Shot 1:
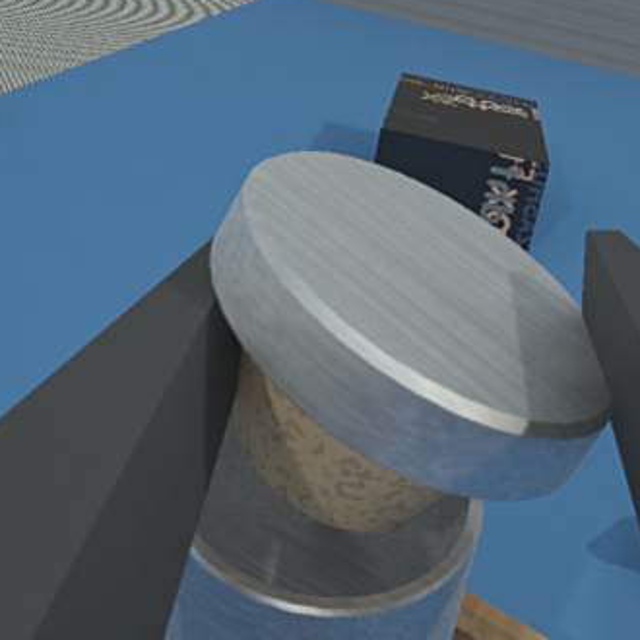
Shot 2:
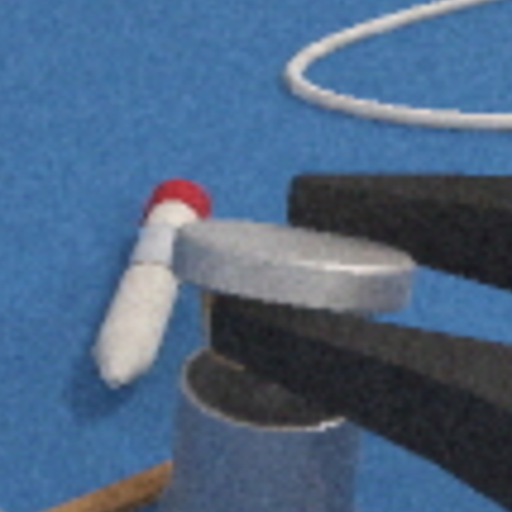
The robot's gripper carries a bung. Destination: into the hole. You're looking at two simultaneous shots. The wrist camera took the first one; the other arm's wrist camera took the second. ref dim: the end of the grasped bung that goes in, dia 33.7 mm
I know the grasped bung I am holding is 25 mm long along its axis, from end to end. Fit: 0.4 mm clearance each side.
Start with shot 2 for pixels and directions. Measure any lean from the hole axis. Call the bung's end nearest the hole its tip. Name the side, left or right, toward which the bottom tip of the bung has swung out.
left
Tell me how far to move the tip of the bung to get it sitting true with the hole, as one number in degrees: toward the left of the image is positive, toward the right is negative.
-4°
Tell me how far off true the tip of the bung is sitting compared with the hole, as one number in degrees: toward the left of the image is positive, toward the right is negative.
4°
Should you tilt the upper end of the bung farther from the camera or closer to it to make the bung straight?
closer
